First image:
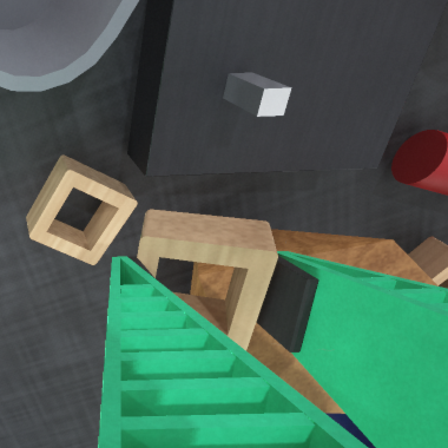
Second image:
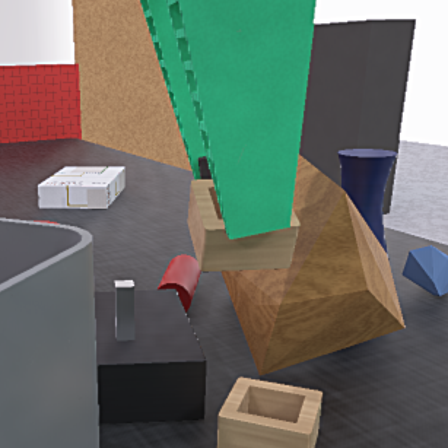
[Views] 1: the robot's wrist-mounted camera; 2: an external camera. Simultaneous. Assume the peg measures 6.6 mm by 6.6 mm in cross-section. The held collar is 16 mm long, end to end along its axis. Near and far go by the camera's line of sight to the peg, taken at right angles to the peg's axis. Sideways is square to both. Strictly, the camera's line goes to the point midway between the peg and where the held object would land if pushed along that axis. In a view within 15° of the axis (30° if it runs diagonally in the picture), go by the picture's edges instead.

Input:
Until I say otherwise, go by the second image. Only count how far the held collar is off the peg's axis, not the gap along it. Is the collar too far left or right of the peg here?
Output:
right
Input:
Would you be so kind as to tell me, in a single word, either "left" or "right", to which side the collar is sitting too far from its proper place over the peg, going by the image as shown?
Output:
right
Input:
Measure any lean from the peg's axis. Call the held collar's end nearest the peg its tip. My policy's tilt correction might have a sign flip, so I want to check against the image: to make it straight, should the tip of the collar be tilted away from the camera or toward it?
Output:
The tip should be tilted toward the camera.
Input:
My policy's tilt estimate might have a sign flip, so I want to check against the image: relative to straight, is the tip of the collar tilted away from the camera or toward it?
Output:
The tip is tilted away from the camera.
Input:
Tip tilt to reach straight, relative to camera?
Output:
19.9° toward the camera.
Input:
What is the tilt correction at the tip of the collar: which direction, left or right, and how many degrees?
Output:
Right, 2.8°
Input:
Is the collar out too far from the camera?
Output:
No
